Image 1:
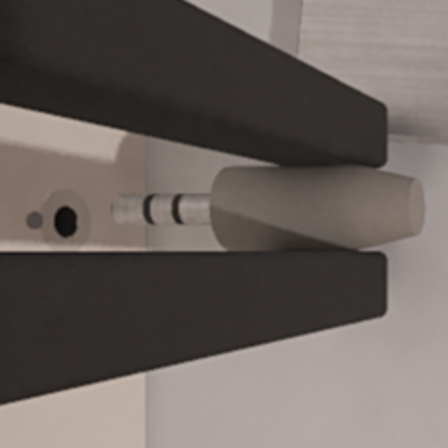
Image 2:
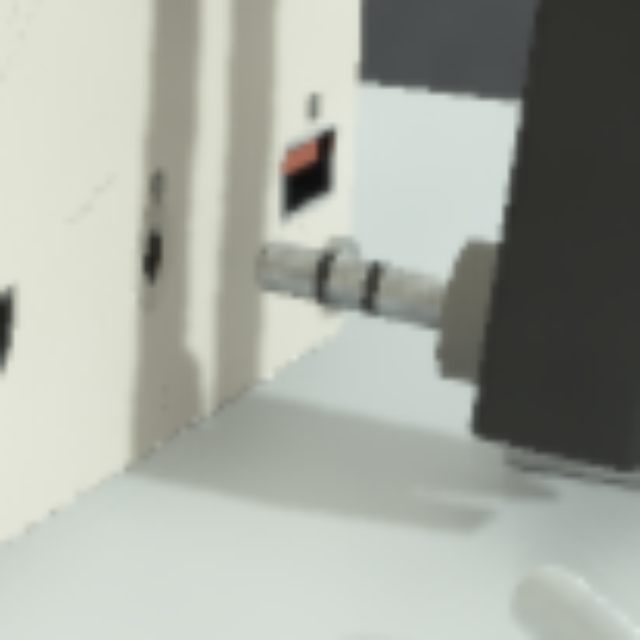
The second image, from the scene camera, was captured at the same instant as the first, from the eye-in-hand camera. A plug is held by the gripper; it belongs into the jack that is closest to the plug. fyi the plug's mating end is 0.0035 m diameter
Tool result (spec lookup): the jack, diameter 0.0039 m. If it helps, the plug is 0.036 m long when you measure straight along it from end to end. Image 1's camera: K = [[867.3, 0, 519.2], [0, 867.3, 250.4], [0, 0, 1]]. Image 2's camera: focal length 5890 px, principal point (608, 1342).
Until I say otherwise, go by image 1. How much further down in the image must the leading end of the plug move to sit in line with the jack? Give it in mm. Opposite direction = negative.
1.3

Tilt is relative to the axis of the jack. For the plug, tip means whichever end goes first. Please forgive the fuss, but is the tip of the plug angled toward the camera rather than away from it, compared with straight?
Yes

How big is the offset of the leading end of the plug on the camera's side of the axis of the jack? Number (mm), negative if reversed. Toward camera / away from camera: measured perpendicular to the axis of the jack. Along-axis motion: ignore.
0.0
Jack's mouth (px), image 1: (65, 221)
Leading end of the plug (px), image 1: (118, 209)
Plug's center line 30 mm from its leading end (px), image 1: (367, 207)
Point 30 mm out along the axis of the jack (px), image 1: (294, 219)
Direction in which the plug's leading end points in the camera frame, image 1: [-0.99, 0.00, 0.17]
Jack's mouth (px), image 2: (152, 255)
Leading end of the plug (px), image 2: (262, 263)
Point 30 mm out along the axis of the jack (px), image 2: (579, 307)
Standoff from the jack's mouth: 7.4 mm
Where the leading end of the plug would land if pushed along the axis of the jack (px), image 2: (158, 250)
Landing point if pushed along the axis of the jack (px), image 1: (65, 210)
